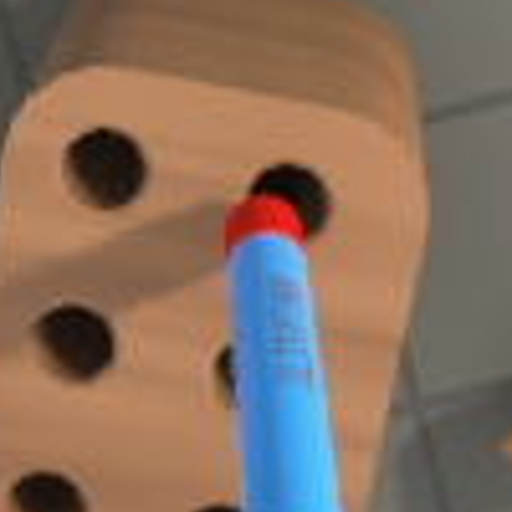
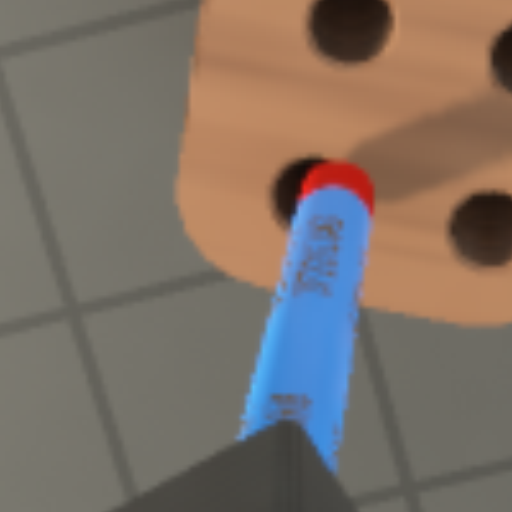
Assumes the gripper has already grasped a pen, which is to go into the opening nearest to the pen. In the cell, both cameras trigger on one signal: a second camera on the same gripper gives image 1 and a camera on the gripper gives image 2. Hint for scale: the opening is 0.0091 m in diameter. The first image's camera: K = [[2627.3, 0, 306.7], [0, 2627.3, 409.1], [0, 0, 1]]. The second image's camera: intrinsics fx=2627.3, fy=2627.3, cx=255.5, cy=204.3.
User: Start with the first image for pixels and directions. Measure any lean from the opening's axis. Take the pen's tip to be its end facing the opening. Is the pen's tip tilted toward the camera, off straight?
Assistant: Yes.
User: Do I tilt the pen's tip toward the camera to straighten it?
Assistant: No.
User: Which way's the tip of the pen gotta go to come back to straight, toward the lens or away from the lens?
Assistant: Away
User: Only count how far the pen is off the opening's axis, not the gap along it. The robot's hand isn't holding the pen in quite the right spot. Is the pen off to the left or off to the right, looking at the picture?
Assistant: It's off to the left.
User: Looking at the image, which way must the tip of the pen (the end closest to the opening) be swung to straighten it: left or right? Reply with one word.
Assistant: right
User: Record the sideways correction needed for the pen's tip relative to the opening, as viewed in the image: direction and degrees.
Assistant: Right, 4°
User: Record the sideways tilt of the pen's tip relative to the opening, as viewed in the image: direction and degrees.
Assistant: Left, 4°
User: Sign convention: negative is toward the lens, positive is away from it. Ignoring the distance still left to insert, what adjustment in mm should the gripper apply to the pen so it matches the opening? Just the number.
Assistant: -2
